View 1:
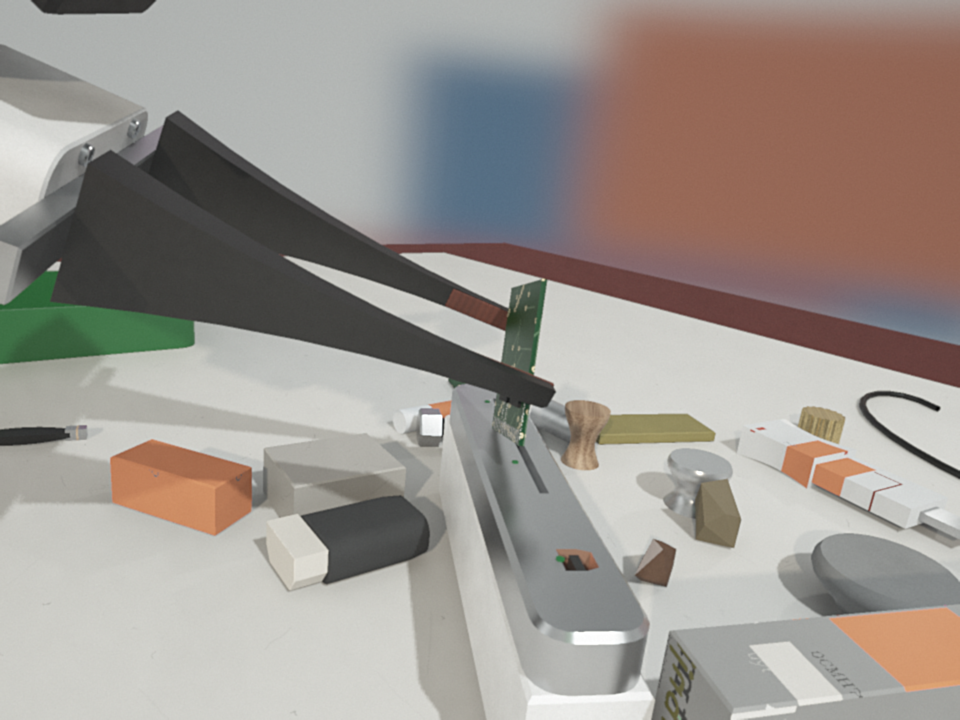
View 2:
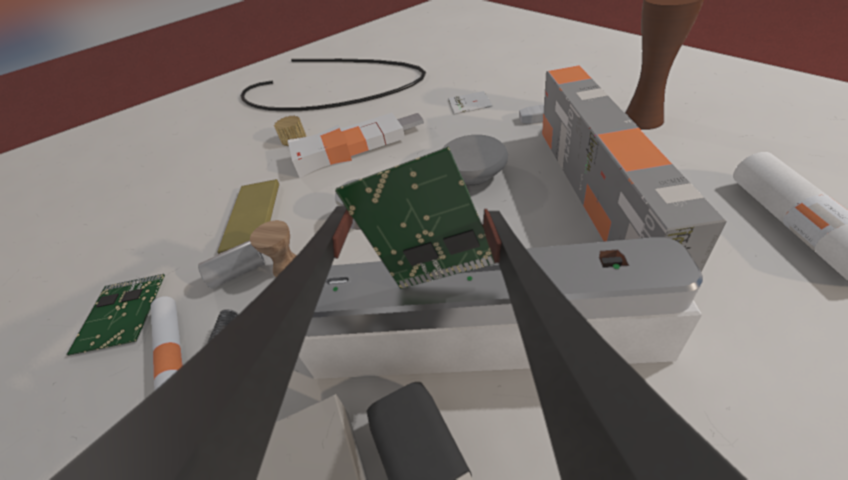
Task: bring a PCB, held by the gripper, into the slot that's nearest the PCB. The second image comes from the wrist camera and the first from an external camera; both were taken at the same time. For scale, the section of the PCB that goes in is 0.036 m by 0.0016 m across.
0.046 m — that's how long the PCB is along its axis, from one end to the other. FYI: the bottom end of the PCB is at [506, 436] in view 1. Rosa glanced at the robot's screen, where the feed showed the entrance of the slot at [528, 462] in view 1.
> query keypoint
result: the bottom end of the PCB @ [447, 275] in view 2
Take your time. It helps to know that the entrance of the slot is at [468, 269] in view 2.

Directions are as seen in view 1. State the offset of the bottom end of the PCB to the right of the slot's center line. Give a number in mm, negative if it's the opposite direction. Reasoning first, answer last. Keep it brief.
Lower end at [506, 436], slot at [528, 462]
Gap along the axis ≈ 4.8 mm
Pushed straight in, it lands at [504, 451]
Its miss has a component of 25.5 px left
Scale that way ≈ 3.42 px/mm
Offset = 25.5 / 3.42 = 7.5 mm
Answer: -7.5
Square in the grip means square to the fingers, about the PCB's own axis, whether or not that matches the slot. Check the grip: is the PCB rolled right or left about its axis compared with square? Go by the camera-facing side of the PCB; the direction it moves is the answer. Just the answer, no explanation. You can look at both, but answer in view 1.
left
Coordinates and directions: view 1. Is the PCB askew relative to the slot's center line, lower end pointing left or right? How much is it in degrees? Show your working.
Lower end at [506, 436]
30 mm back along its center line: [520, 336]
If it were straight, that would be at [518, 338]
The difference has a component of 1.7 px right
At about 3.46 px/mm, that's 1.7 / 3.46 = 0.5 mm
Its rear end leans asin(0.5 / 30) = 1° that way, so its lower end points left
Answer: 1 degree left
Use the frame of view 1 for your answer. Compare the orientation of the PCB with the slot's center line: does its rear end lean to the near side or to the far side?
far side
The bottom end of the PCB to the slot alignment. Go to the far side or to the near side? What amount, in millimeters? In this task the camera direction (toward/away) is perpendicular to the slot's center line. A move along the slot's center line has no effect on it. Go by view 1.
5.7 mm to the near side
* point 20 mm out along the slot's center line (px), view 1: [537, 397]
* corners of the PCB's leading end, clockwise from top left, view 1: [491, 428], [496, 428], [524, 446], [518, 446]
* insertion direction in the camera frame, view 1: [-0.10, 0.95, 0.28]
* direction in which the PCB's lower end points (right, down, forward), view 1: [-0.14, 0.99, 0.01]
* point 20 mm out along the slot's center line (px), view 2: [464, 230]
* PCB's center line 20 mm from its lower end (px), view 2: [424, 233]
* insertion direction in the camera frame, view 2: [0.16, 0.72, 0.68]
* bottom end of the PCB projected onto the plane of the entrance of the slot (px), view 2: [448, 284]
